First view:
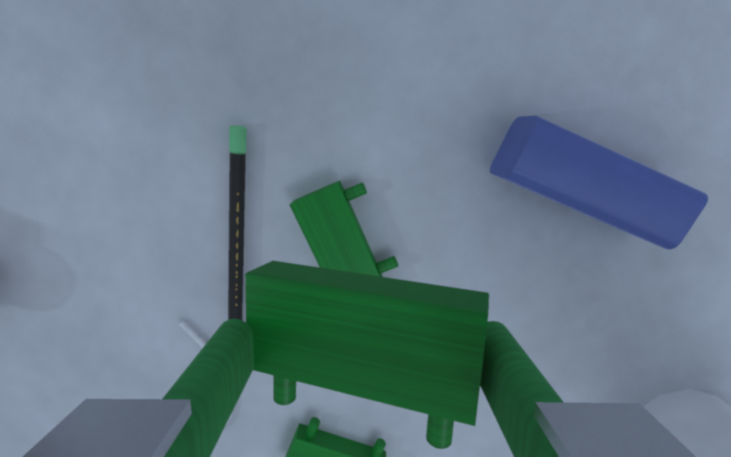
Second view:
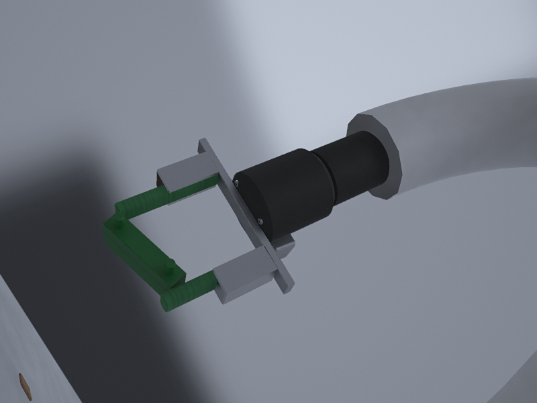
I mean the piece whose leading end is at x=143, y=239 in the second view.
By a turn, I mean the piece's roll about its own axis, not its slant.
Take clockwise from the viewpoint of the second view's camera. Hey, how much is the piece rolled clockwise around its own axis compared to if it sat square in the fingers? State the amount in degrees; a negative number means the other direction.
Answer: -18

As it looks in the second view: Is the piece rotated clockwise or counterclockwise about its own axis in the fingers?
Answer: Counterclockwise
